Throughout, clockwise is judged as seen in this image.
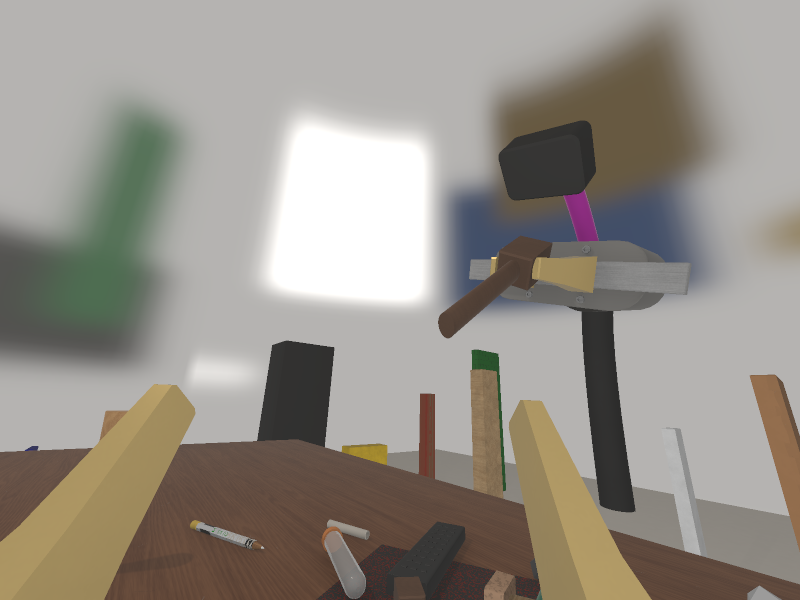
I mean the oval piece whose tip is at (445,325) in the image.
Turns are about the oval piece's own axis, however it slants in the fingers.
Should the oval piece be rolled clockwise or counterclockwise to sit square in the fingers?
counterclockwise
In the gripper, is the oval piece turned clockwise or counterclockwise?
clockwise
